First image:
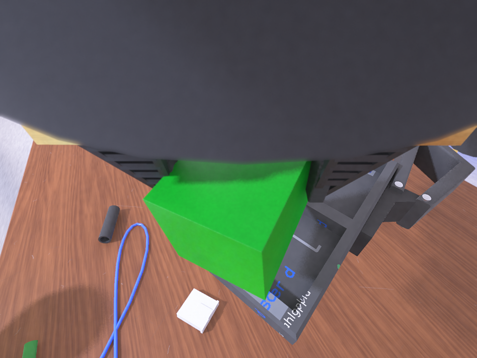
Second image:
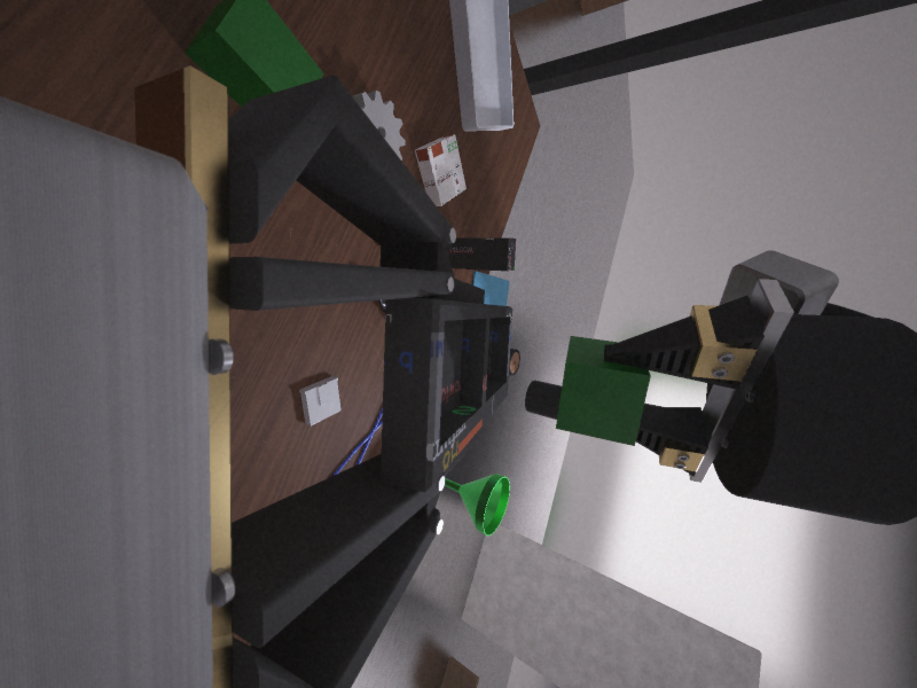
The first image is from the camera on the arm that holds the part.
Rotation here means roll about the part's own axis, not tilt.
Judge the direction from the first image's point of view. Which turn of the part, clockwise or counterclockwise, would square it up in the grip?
counterclockwise

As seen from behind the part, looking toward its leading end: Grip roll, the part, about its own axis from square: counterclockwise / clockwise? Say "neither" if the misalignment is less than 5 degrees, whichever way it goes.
clockwise

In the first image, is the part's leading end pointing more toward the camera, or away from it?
away
